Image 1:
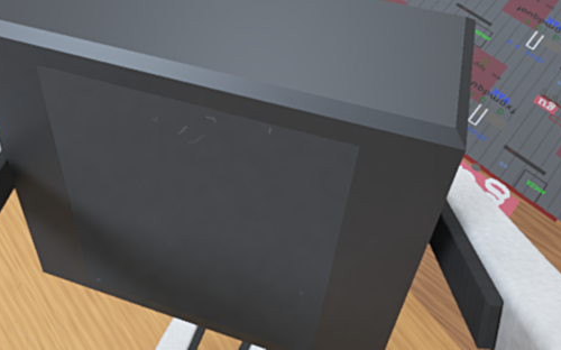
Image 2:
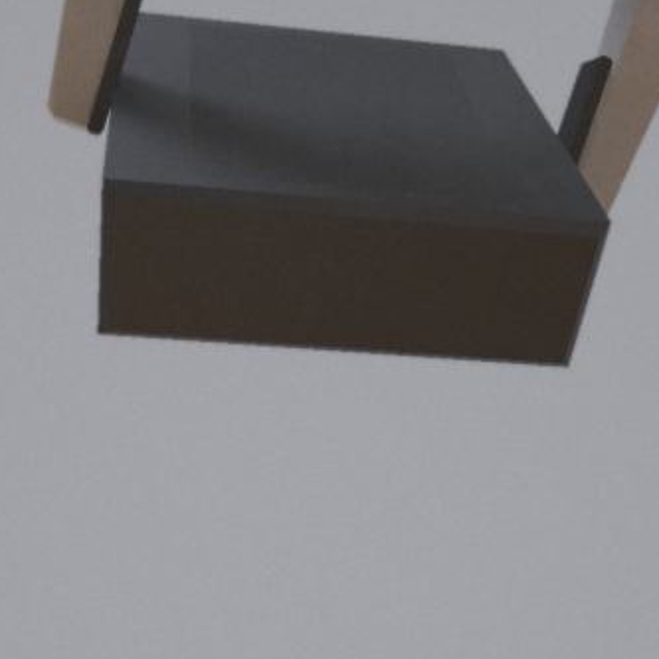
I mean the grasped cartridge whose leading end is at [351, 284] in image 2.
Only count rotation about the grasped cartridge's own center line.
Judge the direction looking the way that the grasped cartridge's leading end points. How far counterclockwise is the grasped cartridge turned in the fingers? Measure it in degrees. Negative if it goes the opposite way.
-15

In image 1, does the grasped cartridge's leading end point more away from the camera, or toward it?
away

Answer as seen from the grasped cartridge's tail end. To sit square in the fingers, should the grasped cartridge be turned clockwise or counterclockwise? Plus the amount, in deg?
counterclockwise, 15°
